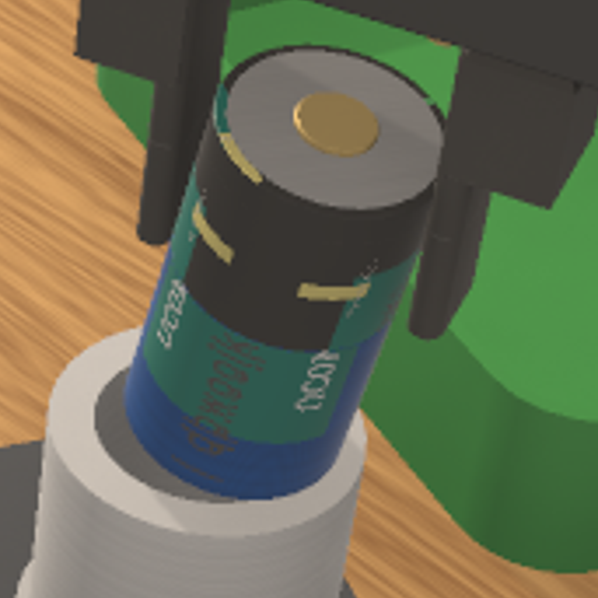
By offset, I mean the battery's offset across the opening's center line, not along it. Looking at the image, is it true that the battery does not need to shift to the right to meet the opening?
Yes
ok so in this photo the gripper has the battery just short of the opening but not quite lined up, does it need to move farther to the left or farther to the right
farther to the left
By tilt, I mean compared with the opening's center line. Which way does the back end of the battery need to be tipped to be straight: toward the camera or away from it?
The back end needs to be tipped away from the camera.
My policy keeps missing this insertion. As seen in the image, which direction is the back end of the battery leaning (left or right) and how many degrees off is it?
Right, 7 degrees
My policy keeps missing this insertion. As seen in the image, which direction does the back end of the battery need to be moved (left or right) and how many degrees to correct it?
Left, 7 degrees
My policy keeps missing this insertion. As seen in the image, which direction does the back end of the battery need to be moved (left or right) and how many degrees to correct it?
Left, 7 degrees
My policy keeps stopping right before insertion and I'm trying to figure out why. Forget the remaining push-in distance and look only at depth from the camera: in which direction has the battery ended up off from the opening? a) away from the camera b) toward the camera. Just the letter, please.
b
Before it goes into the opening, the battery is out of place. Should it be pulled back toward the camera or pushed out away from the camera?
Pushed out
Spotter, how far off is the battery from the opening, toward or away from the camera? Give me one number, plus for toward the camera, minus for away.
+2.9 mm
